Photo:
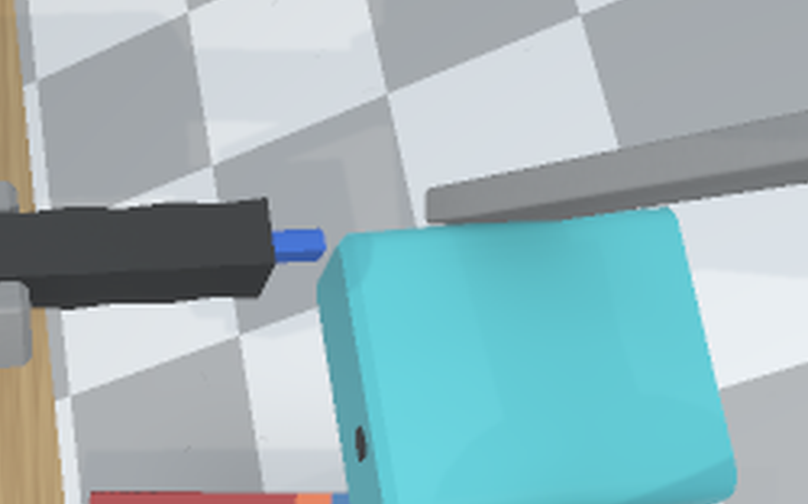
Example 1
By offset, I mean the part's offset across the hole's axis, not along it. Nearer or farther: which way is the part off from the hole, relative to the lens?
Farther
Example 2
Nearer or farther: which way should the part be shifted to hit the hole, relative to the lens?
Nearer
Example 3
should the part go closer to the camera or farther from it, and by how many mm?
closer to the camera, 8 mm
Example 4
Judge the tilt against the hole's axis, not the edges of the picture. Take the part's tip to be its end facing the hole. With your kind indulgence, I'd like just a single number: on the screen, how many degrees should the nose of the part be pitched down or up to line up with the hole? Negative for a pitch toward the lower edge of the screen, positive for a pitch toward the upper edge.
+1.6°
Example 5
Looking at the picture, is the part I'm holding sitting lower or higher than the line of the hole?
higher
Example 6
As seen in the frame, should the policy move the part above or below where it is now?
Below
